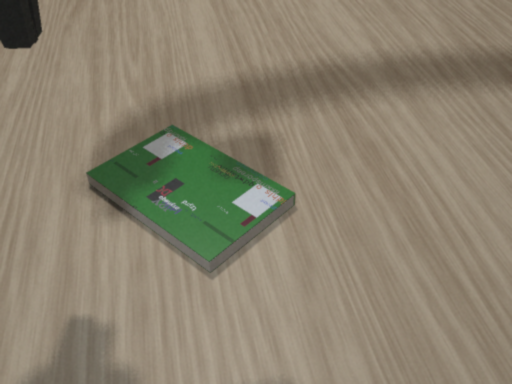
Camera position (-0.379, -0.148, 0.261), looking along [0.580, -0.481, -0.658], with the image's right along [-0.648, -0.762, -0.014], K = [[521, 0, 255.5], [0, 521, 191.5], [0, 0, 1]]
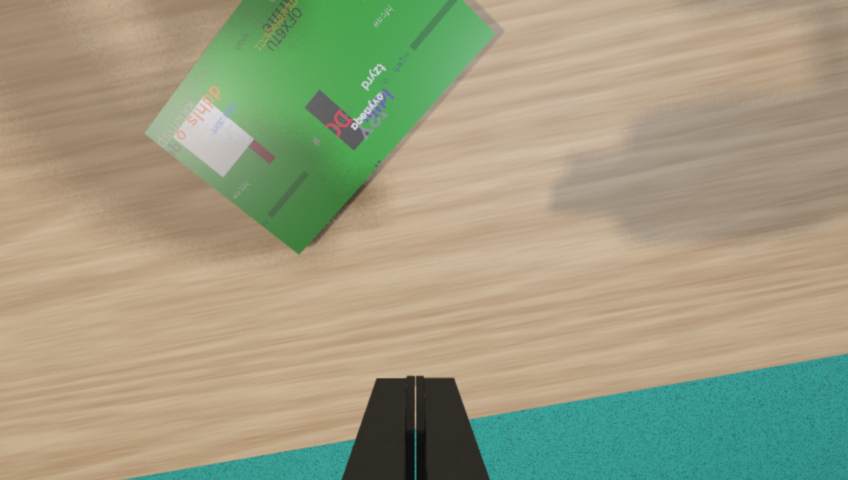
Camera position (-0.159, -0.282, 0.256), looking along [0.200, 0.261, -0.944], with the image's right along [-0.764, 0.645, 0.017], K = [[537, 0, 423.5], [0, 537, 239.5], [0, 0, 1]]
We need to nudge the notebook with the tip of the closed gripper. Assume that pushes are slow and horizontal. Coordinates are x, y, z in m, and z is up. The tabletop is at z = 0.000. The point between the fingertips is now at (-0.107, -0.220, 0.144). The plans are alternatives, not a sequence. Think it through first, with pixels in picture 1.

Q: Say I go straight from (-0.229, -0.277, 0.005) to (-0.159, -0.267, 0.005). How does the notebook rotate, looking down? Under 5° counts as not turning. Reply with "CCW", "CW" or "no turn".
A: Center of mass: (188, 188)
Path: (262, 295) to (184, 239)
Looking along the push, its line passes 0.037 m left of the center of mass.
Pushing on the left turns it clockwise.
Answer: CW

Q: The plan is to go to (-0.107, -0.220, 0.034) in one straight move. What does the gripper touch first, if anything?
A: Path of the gripper's tip: (24, 42) to (75, 199)
Height above the table: 0.144 m to 0.034 m
Nothing is in the way.
Answer: Nothing

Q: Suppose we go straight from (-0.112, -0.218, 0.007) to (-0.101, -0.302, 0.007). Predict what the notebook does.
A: Center of mass: (188, 188)
Path: (84, 234) to (178, 174)
Looking along the push, its line passes 0.016 m left of the center of mass.
Pushing on the left turns it clockwise.
Answer: It slides, and turns clockwise by about 30° (seen from above).

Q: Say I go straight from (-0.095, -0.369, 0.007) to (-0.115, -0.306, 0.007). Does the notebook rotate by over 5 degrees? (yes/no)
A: Center of mass: (188, 188)
Path: (241, 138) to (194, 182)
The line of the push goes through the center of mass.
That leaves almost no lever to turn it.
Answer: no

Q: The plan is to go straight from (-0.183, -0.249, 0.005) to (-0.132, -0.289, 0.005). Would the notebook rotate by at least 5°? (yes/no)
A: Center of mass: (188, 188)
Path: (182, 274) to (188, 205)
The line of the push goes through the center of mass.
The fingertip meets that side 45° from head-on, so it slides along it, and the force ends up right of the center of mass.
That turns it counterclockwise.
Answer: yes

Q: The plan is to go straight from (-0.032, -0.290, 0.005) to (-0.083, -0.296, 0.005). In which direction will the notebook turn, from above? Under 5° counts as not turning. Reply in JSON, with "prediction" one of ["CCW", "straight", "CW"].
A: Center of mass: (188, 188)
Path: (120, 143) to (160, 168)
Looking along the push, its line passes 0.001 m left of the center of mass.
That leaves almost no lever to turn it.
Answer: {"prediction": "straight"}

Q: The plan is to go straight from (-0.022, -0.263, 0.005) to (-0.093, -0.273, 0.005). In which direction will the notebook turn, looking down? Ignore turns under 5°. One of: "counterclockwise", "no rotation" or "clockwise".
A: Center of mass: (188, 188)
Path: (86, 151) to (141, 188)
Looking along the push, its line passes 0.023 m right of the center of mass.
Pushing on the right turns it counterclockwise.
Answer: counterclockwise

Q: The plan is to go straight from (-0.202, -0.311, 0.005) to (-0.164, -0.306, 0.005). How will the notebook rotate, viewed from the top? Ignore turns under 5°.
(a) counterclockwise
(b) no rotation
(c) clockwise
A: Center of mass: (188, 188)
Path: (274, 243) to (233, 217)
The line of the push goes through the center of mass.
That leaves almost no lever to turn it.
Answer: b
